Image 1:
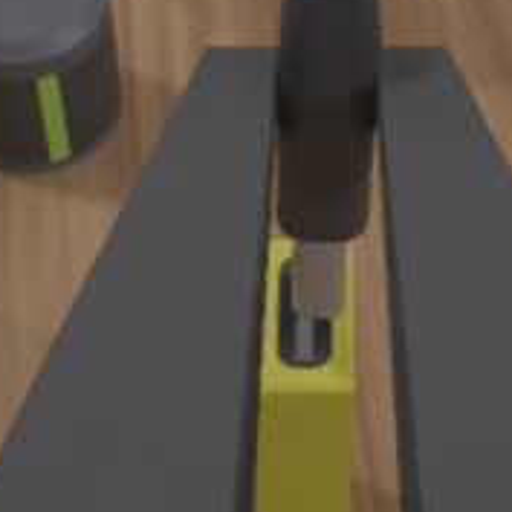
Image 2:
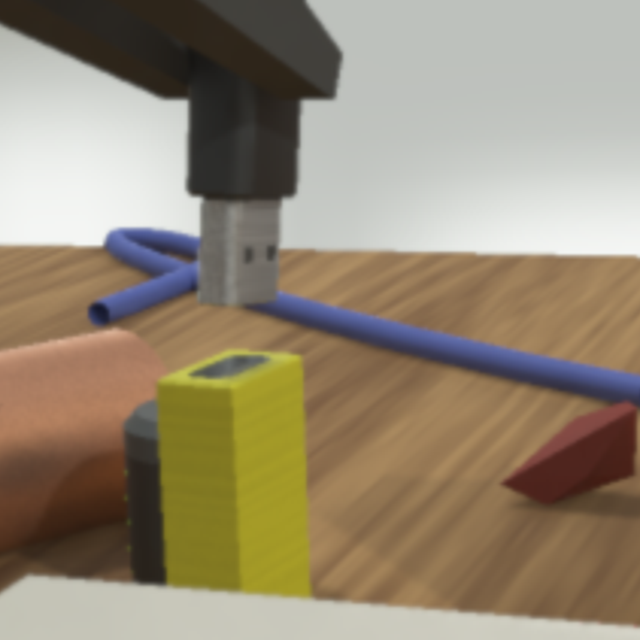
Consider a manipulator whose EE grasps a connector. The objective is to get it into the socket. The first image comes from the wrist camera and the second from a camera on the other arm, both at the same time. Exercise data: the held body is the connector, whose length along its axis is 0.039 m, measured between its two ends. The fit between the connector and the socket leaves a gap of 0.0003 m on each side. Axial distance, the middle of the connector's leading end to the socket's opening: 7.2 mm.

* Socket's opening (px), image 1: (304, 310)
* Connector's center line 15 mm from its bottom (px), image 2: (243, 162)
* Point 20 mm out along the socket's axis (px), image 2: (221, 184)
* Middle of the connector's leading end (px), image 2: (237, 302)

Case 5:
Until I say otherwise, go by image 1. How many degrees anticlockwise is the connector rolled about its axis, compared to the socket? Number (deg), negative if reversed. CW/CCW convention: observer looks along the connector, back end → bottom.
0.0
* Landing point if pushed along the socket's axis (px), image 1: (317, 309)
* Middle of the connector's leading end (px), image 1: (318, 268)
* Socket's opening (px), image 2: (230, 366)
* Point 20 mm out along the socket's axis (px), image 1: (304, 188)
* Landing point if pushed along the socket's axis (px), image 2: (240, 367)

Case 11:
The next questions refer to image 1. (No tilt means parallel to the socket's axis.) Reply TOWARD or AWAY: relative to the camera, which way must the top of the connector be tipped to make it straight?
TOWARD

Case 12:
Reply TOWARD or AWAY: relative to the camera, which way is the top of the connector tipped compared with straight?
AWAY
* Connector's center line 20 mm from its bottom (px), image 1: (325, 116)

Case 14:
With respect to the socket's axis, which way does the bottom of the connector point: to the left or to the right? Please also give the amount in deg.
1.5 deg left
